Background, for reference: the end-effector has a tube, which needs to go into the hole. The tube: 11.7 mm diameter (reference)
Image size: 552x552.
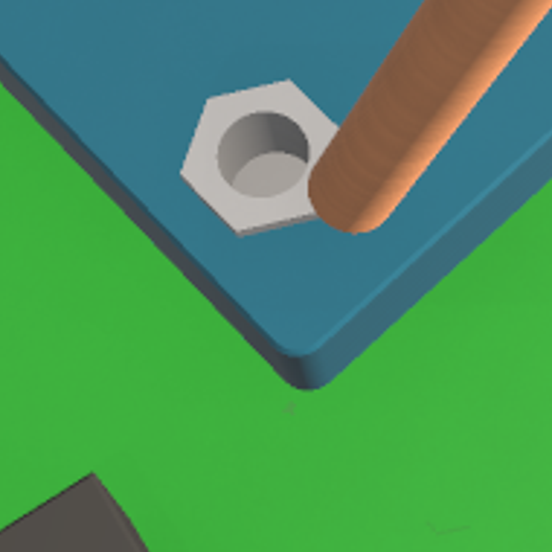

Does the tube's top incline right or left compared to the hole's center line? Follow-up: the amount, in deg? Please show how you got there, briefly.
Tip at [351, 191]
50 mm back along its center line: [471, 23]
If it were straight, that would be at [318, 31]
The difference has a component of 151.0 px right
At about 9.06 px/mm, that's 151.0 / 9.06 = 16.7 mm
Its top leans asin(16.7 / 50) = 20° that way, so its tip points left
Final answer: right, 20°
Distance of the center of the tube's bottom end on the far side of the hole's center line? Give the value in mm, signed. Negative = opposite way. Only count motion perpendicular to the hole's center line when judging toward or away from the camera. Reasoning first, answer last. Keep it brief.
Tip at [351, 191], hole at [263, 154]
Gap along the axis ≈ 4.3 mm
Pushed straight in, it lands at [353, 202]
Its miss has a component of 68.9 px toward the camera
Scale that way ≈ 7.0 px/mm
Offset = 68.9 / 7.0 = 9.8 mm
Final answer: -9.8
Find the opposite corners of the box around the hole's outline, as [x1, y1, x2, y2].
[217, 111, 309, 197]
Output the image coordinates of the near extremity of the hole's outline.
[273, 196]
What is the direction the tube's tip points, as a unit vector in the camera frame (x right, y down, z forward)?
[-0.33, 0.42, 0.84]
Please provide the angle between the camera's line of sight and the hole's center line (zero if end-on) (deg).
22°
